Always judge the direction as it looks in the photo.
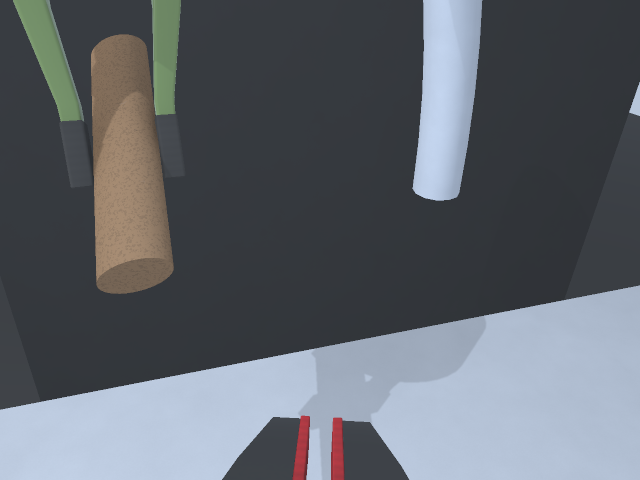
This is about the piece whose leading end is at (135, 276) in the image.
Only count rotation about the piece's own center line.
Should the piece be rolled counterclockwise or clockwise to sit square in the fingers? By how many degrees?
28° clockwise
